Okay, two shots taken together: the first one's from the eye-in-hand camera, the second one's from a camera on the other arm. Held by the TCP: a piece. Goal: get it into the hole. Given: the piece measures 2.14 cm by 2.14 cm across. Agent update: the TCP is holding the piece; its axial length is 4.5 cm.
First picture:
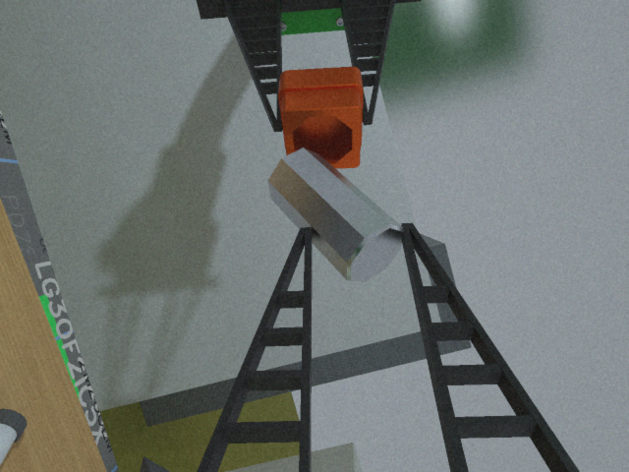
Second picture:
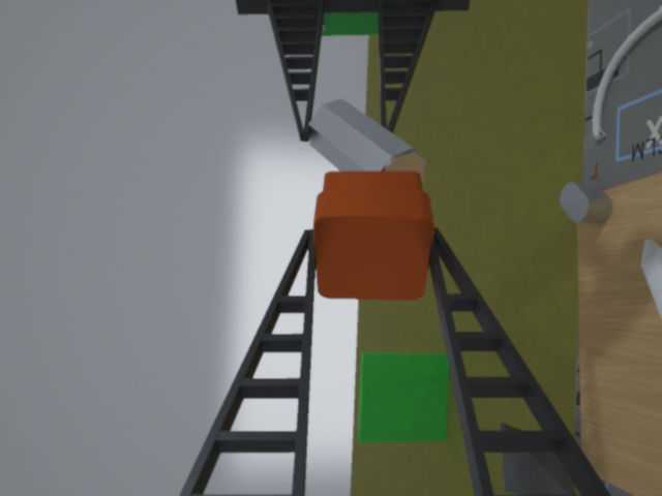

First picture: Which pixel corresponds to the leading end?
[294, 175]
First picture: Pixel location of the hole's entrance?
[322, 141]
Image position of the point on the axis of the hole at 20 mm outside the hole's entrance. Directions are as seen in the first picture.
[323, 178]
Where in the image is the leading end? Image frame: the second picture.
[401, 180]
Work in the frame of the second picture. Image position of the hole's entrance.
[371, 209]
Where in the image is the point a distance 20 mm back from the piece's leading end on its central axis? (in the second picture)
[368, 154]
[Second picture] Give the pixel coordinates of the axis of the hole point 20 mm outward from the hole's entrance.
[370, 174]
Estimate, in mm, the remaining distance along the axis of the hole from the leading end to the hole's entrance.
17.1 mm
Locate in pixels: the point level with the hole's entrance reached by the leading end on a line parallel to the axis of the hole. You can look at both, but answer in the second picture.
[404, 211]
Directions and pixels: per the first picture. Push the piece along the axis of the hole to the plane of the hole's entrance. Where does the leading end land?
[294, 144]
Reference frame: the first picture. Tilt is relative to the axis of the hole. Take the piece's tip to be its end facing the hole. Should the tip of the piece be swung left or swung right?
It should be swung right.
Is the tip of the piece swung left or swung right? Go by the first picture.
It's swung left.
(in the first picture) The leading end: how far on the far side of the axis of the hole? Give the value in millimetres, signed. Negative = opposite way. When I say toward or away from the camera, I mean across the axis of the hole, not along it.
1.4
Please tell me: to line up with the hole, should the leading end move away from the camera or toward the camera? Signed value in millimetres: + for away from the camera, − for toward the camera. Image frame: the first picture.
-1.4
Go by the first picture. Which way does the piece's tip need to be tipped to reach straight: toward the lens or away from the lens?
Toward the lens, by 3°.
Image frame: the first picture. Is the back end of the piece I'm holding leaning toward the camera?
Yes.
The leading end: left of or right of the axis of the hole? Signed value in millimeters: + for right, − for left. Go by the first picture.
-10.4
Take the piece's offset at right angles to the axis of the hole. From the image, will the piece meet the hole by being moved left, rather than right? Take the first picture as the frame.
No
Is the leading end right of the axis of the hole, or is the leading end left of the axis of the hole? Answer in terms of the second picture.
right
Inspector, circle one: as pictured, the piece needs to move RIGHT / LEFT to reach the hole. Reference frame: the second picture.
Left
